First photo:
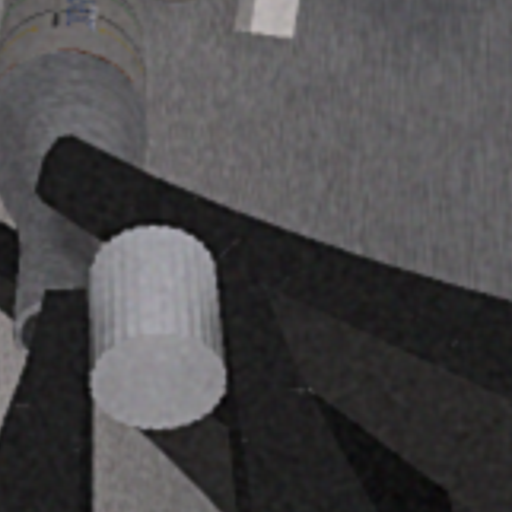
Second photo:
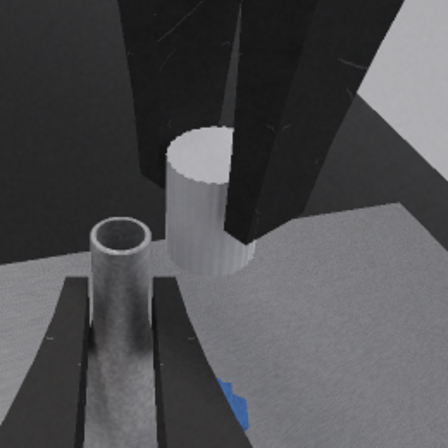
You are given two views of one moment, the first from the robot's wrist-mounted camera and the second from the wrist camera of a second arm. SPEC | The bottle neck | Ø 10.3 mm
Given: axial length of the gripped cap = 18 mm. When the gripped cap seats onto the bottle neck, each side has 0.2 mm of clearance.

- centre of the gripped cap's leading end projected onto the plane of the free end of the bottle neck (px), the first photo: [152, 271]
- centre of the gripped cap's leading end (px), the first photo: [152, 275]
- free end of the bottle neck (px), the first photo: [55, 335]
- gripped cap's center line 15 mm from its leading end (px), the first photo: [157, 365]
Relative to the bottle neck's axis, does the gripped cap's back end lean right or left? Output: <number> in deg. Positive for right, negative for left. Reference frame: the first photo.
0.3
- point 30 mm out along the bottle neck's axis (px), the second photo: [120, 59]
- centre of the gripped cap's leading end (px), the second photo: [209, 246]
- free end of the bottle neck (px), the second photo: [120, 234]
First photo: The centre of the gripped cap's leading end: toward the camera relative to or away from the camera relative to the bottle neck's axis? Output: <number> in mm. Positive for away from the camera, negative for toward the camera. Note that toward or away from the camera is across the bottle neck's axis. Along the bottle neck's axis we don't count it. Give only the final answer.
-9.8
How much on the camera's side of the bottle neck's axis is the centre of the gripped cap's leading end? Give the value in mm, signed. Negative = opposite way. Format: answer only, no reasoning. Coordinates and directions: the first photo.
9.8
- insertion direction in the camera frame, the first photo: [-0.03, -0.63, 0.77]
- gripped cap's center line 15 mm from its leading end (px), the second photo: [215, 168]
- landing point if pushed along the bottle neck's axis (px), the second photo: [209, 249]
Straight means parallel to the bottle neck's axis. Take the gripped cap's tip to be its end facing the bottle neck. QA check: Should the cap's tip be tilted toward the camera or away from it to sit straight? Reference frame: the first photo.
The tip should be tilted 3.3° away from the camera.
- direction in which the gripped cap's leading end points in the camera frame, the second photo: [0.05, 0.68, 0.73]
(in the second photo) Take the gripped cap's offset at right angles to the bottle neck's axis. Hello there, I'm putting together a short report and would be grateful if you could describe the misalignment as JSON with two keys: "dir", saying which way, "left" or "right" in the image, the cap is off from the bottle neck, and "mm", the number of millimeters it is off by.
{"dir": "right", "mm": 14.9}
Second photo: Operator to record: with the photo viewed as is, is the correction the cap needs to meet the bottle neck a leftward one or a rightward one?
Leftward
